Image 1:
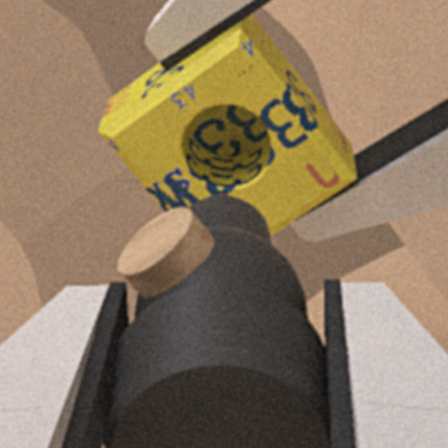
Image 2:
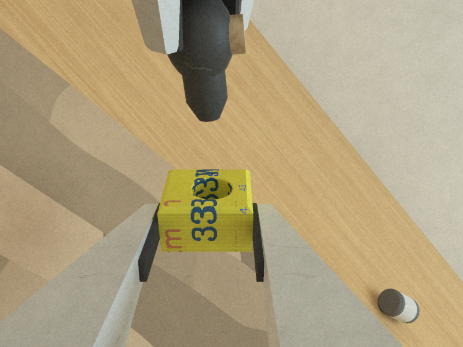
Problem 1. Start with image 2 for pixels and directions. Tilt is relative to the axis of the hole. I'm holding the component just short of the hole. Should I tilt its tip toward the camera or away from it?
Away from the camera.

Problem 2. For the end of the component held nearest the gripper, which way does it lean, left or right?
left

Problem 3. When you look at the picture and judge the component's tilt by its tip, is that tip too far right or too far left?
The tip is too far right.
